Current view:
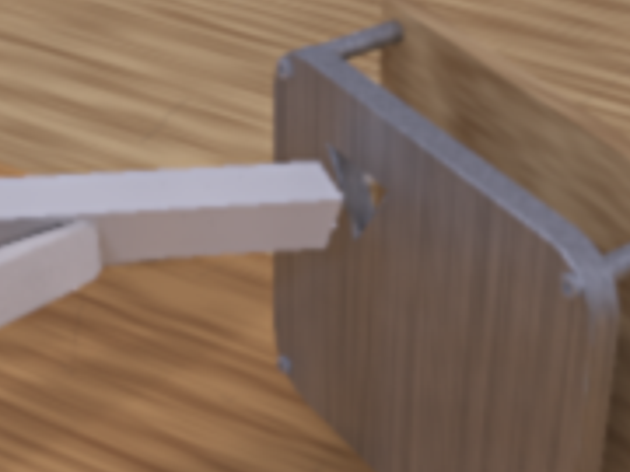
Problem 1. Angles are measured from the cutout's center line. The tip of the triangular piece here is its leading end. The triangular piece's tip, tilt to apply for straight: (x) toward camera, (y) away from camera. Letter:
y

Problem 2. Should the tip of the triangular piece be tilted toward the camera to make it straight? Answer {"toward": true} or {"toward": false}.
{"toward": false}

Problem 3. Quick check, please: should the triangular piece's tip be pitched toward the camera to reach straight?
No

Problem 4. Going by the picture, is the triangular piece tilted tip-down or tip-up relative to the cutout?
tip-down
